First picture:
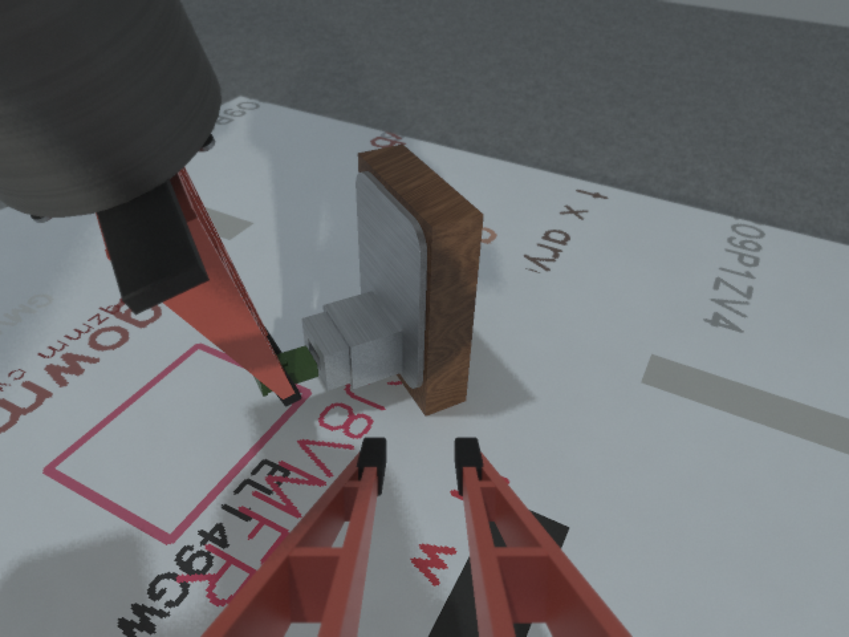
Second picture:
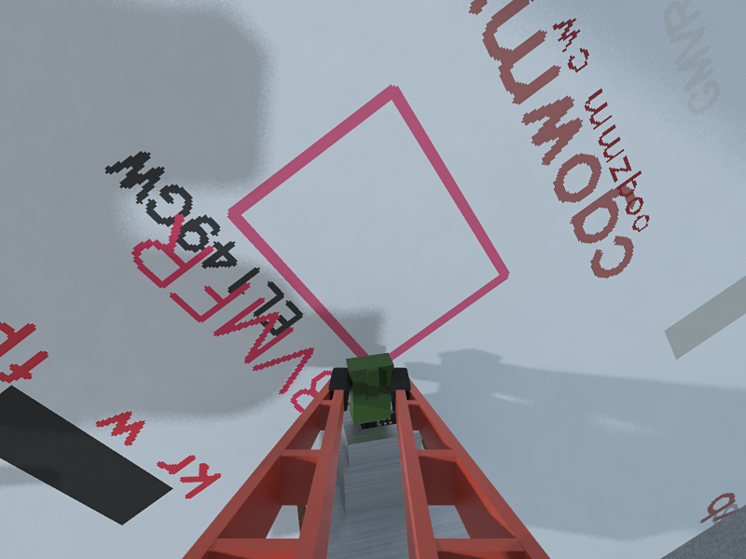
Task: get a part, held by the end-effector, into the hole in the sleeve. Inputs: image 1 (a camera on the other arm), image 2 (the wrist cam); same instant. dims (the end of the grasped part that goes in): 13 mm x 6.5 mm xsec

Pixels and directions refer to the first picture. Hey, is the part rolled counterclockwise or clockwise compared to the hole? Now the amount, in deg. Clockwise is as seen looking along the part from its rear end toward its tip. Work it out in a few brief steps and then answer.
Across its tip, its midline runs from (311, 354) to (313, 366)
Matched to the hole, that would run from (312, 354) to (313, 366)
So it's rolled about 1° counterclockwise
So: Counterclockwise, 1°
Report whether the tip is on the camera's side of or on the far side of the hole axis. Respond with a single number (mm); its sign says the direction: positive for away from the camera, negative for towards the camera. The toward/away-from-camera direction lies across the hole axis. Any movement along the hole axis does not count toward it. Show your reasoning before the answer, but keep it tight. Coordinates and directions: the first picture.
The first picture: tip at (312, 360), hole at (314, 354)
The second picture: tip at (370, 416), hole at (379, 419)
Let g be the gap along the axis, d the offset away from the first picture's camera, and s the offset downward in the first picture
s ≈ 2.2 mm
In the first picture it looks 1.4 mm out along the axis: 0.98 g + 0.21 d = 1.4
In the second picture it looks -3.1 mm across the axis (right is positive): 0.54 d - 0.84 s = -3.1
Solving: g = 1.9 mm, d = -2.3 mm
So: -2.3
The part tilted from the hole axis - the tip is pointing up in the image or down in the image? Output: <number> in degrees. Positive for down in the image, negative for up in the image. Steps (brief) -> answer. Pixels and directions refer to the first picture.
Tip at (312, 360)
20 mm back along its center line: (264, 376)
If it were straight, that would be at (264, 376)
The difference has a component of 0.1 px up in the image
At about 2.56 px/mm, that's 0.1 / 2.56 = 0.0 mm
Its rear end leans asin(0.0 / 20) = 0° that way
So: 0
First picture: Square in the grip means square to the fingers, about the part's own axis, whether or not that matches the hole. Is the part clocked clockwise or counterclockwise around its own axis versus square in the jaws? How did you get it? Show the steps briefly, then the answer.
Across its tip, its midline runs from (311, 354) to (313, 366)
Square in the fingers, that would run from (312, 356) to (312, 365)
So it's rolled about 14° counterclockwise
So: Counterclockwise
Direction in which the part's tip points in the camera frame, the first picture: [0.88, -0.28, 0.38]
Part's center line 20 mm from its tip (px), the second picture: (369, 369)
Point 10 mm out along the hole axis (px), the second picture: (379, 396)
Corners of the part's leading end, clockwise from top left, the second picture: (349, 412), (385, 406), (390, 419), (353, 425)
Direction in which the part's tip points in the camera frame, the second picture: [0.00, 0.90, 0.45]
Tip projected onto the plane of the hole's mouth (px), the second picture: (370, 420)
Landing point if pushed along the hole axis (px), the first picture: (317, 359)
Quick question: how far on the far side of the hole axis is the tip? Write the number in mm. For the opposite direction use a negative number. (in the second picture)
-0.7
